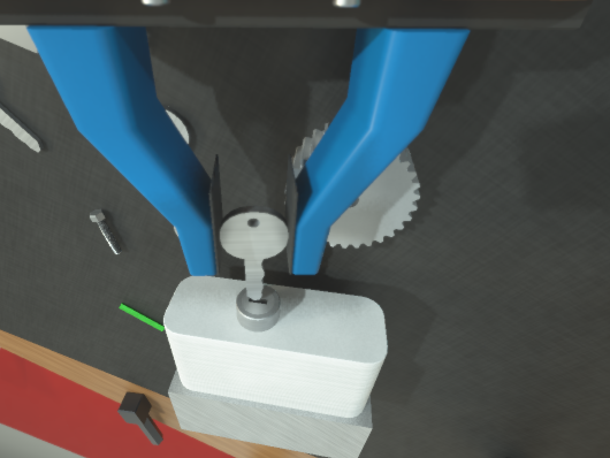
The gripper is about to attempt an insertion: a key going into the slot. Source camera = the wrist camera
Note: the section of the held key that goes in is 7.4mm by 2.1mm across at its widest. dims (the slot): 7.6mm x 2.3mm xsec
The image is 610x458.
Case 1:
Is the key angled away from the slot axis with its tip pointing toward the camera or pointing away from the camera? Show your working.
If it were straight, the key would be seen about 39° from end-on
It's seen about 34° from end-on
Its rear end leans 39 - 34 = 5° toward the camera, so its tip points away from the camera
Answer: Away
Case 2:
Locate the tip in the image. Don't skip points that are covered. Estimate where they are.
(256, 297)
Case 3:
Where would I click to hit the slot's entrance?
(258, 300)
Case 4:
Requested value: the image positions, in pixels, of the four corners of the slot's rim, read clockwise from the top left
(249, 297), (267, 299), (266, 304), (248, 301)
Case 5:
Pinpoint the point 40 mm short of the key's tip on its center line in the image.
(253, 227)
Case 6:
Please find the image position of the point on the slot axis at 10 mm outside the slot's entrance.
(257, 284)
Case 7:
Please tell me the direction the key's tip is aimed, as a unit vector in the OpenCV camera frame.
[0.01, 0.71, 0.70]
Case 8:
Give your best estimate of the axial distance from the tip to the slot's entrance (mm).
1.5 mm
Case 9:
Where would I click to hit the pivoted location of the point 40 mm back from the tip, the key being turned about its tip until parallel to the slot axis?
(255, 220)
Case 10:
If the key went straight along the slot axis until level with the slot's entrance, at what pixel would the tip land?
(256, 300)
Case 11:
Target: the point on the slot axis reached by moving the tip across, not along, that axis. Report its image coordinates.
(258, 298)
